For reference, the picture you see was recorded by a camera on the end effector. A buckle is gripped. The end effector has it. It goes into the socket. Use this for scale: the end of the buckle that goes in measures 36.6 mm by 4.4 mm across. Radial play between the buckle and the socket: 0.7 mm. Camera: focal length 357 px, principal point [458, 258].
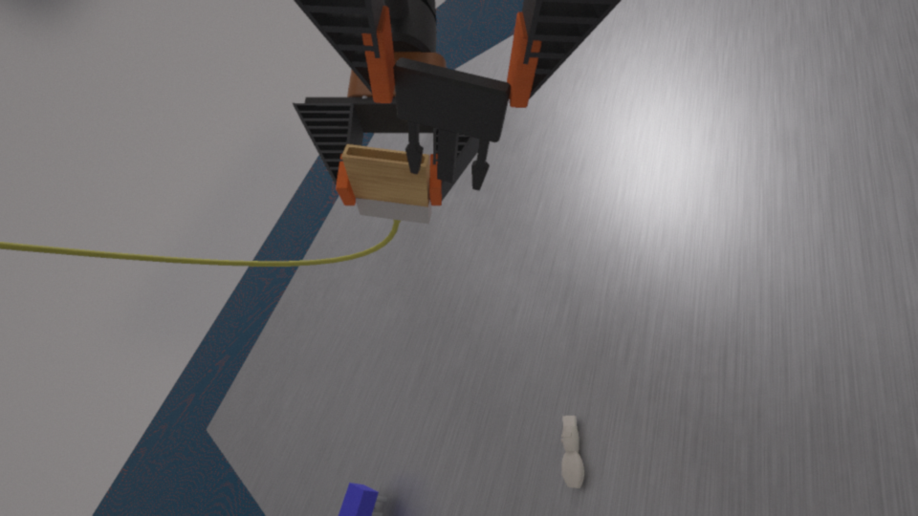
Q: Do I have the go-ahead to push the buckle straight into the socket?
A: No. Swing the buckle's tail end 2° to the left, pivoting on its leading end. Turn it 8° anticlockwise, as seen from its tail end. Move the buckle 26.9 mm to the left and 20.5 mm away from the viewer. Then guide it straight in.
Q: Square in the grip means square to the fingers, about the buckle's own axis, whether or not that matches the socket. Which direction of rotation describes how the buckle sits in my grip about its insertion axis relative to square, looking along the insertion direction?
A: Clockwise
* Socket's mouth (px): [385, 155]
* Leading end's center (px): [445, 178]
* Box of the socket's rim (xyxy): [345, 146, 425, 164]
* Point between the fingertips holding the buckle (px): [451, 91]
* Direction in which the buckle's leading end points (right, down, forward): [-0.07, 0.52, 0.85]
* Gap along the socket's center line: 2.5 mm
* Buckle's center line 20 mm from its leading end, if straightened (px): [446, 143]
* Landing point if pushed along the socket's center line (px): [445, 182]
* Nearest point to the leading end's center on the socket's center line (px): [384, 151]
